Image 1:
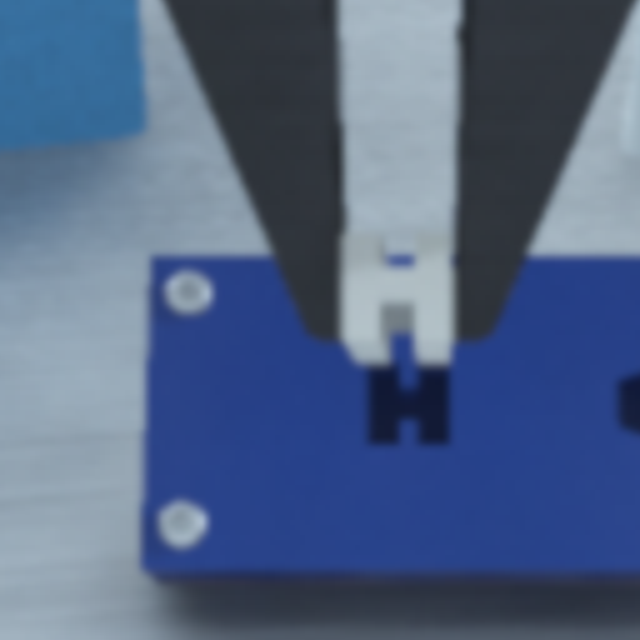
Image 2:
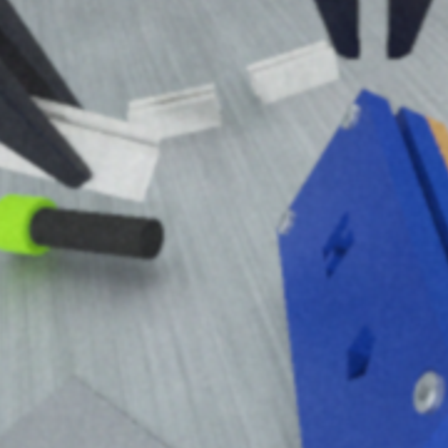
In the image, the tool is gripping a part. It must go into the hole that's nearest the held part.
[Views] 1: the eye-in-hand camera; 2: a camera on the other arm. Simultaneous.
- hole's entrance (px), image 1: (408, 403)
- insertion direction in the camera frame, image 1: [0.00, 0.22, 0.97]
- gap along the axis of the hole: 40.7 mm
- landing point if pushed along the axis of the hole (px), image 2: (339, 239)
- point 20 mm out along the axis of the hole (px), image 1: (409, 369)
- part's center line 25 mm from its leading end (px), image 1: (397, 287)
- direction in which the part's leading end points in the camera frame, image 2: [0.92, 0.28, 0.27]
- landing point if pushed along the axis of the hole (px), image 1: (403, 396)
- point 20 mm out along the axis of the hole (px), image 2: (248, 210)
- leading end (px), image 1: (403, 317)
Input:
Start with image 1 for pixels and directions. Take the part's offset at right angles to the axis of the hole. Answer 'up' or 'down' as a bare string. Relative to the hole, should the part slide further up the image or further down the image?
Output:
down
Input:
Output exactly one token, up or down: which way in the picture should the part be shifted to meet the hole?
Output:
down
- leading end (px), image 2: (151, 166)
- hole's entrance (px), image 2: (337, 244)
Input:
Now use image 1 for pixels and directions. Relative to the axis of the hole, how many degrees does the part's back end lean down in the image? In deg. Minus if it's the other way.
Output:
8
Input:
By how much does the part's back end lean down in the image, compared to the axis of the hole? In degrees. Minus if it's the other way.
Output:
8
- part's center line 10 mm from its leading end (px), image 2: (98, 152)
